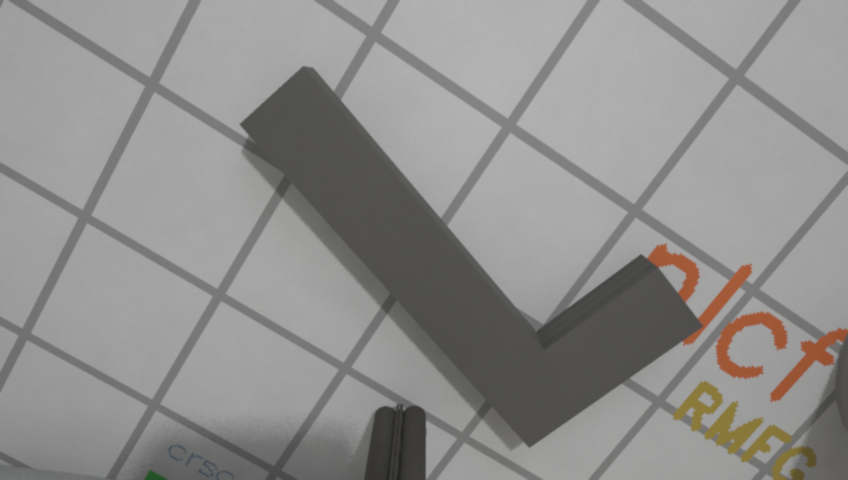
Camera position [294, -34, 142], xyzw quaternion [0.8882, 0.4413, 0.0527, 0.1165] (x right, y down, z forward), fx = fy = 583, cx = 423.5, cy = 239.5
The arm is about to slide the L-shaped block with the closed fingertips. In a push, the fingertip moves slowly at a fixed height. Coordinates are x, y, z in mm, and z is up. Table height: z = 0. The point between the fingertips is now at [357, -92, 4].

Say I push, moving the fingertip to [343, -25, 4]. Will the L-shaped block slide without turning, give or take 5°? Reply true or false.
false
